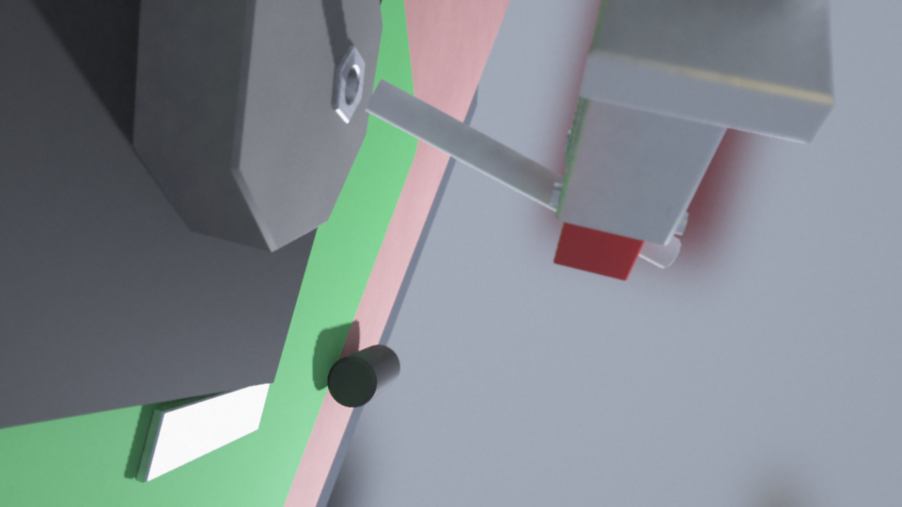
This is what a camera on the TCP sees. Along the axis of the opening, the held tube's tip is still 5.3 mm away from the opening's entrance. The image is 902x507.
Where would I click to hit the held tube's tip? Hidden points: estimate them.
(373, 94)
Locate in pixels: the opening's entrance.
(352, 85)
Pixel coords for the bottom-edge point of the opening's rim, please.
(349, 104)
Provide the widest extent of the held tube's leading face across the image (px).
36 px
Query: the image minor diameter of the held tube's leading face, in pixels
2 px
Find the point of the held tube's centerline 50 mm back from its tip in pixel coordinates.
(551, 190)
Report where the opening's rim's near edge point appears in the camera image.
(346, 84)
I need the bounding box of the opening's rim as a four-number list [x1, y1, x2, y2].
[345, 66, 359, 104]
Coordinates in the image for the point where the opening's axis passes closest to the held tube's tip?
(373, 90)
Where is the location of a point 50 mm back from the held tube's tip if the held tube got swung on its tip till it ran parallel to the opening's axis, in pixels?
(578, 139)
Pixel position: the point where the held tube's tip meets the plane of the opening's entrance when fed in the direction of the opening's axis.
(352, 90)
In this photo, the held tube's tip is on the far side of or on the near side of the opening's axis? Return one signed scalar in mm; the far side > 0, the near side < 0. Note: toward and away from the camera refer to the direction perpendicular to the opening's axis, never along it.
0.9
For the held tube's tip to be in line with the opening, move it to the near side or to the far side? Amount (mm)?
Near side, 0.9 mm
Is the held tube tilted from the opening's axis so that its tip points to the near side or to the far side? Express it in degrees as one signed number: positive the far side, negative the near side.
-15
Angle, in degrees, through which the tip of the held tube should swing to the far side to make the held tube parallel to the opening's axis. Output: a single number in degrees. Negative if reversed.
15
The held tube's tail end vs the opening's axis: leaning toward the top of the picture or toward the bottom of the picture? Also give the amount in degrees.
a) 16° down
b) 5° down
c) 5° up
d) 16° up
a
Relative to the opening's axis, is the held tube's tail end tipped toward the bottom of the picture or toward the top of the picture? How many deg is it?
Down, 16°
